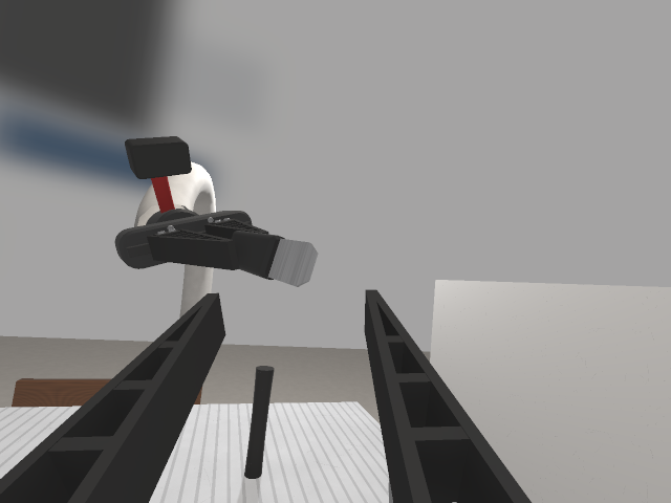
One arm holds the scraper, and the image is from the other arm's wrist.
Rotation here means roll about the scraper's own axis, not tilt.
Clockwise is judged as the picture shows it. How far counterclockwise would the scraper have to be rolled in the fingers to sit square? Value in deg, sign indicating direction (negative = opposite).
32

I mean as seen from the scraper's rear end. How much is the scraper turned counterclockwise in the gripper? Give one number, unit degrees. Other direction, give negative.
32

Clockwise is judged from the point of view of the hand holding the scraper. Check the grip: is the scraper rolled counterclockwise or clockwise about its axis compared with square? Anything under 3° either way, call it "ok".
counterclockwise

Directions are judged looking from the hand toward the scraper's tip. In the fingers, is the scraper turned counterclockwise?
yes
